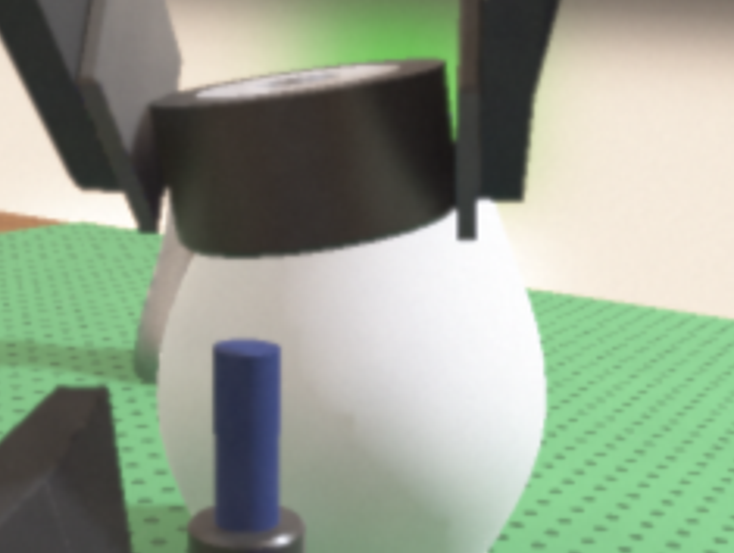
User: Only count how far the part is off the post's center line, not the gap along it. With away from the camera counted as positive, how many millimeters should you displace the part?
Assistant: 11 mm
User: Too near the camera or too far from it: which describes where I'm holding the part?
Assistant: Too near the camera.
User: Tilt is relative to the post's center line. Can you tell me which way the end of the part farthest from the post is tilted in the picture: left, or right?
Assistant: Left
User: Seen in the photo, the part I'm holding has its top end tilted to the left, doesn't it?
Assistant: Yes
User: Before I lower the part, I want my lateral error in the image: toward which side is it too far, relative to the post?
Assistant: The right.
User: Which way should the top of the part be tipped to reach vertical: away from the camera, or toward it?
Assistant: away
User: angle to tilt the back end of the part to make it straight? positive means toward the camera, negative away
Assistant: -1.7°
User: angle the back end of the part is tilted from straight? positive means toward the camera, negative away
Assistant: +1.7°
